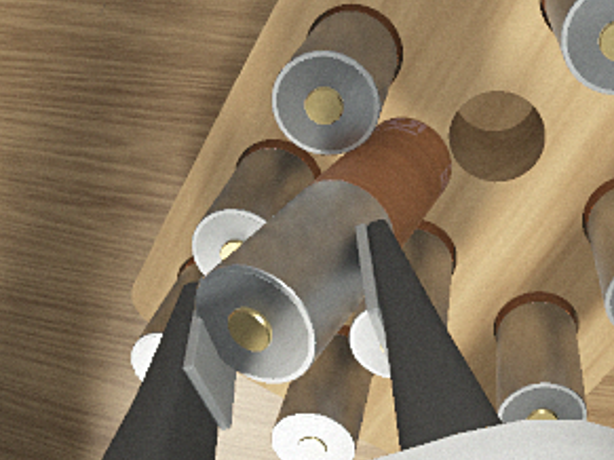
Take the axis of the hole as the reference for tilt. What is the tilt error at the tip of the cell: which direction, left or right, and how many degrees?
Right, 14°
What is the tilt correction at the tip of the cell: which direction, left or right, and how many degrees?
Left, 14°
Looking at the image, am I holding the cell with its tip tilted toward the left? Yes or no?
No
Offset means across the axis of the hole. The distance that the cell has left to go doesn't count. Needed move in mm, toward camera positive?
2.2 mm
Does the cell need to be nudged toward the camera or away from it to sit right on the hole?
Toward it
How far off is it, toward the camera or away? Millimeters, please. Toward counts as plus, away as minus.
-2.2 mm
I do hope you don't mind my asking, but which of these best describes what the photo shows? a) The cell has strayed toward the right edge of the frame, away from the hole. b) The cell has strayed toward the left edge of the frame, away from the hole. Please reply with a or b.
b
